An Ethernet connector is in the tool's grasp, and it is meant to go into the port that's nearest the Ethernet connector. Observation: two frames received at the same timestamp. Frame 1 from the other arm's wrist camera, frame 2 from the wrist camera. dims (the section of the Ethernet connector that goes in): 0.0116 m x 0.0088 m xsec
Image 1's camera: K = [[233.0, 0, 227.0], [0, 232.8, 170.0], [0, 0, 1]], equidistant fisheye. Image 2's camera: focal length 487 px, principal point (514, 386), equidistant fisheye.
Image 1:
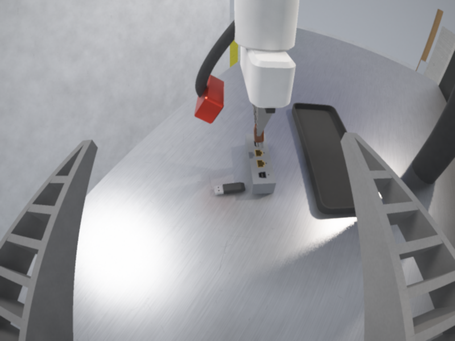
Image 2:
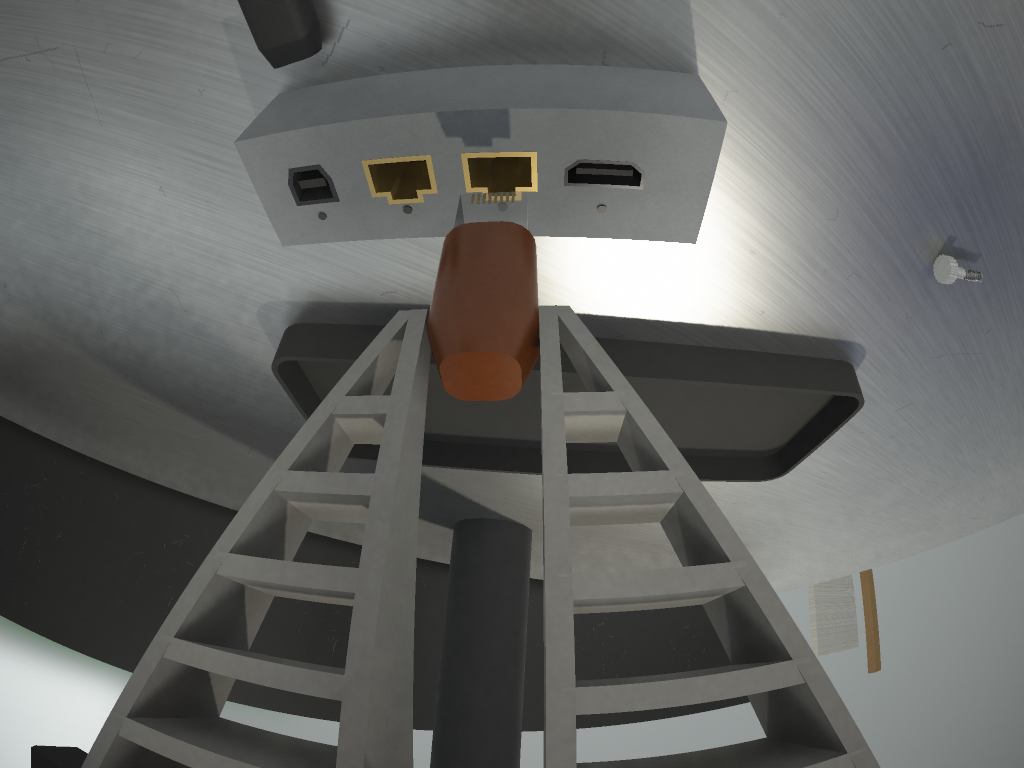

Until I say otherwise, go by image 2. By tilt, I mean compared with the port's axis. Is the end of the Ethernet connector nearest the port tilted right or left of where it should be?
left

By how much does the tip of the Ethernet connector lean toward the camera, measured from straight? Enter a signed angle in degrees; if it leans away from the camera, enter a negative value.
-7°

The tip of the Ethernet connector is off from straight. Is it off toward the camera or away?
away
